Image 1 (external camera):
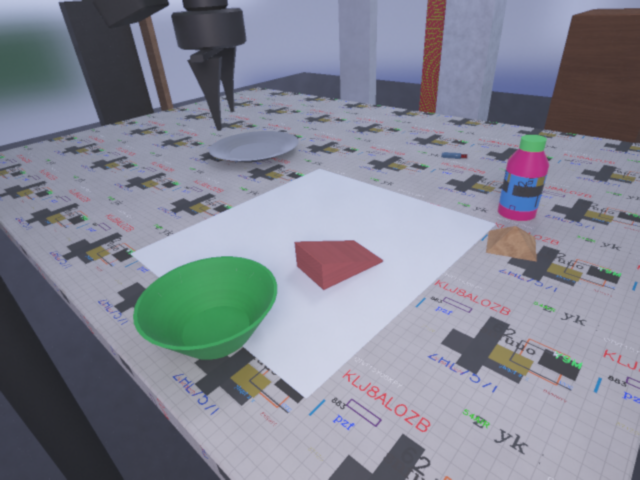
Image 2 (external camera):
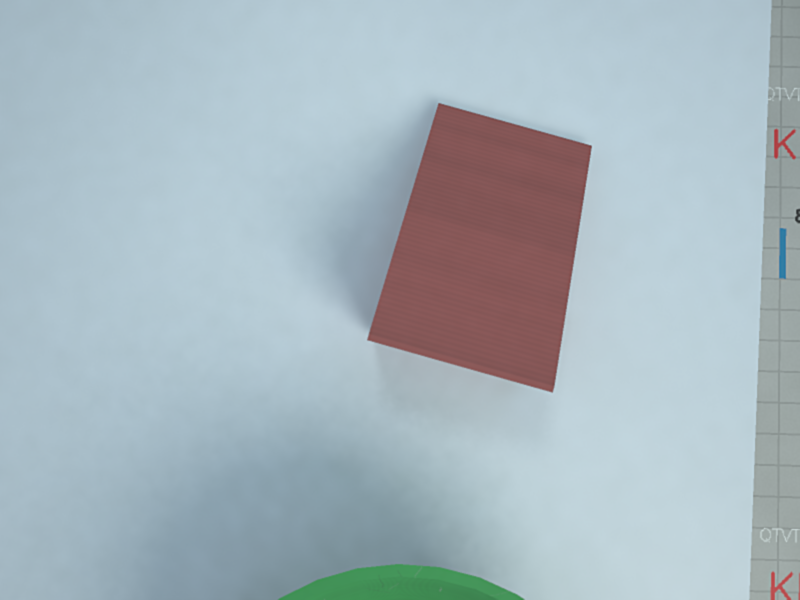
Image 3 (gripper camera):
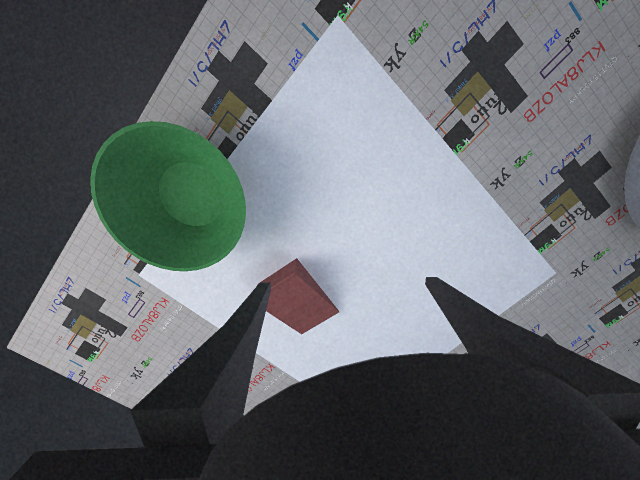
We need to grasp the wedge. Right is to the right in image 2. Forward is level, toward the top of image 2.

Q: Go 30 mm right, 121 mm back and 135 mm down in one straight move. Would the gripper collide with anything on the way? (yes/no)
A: no
